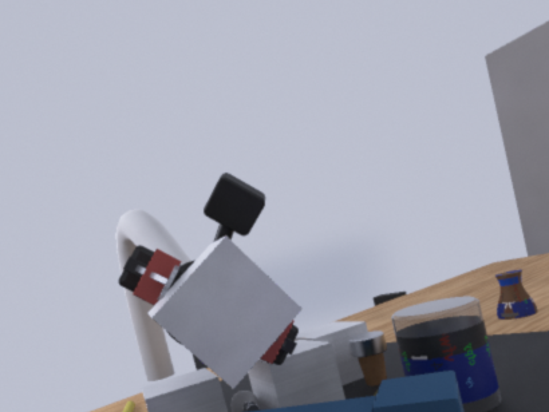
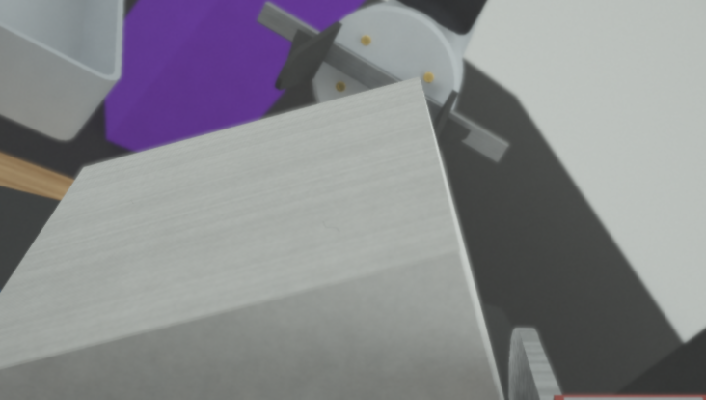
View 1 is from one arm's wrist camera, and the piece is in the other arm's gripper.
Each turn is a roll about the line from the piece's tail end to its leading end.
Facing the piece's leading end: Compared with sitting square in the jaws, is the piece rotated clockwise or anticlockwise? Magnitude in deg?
Clockwise, 14.7°

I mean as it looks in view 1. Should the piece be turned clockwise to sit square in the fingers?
No
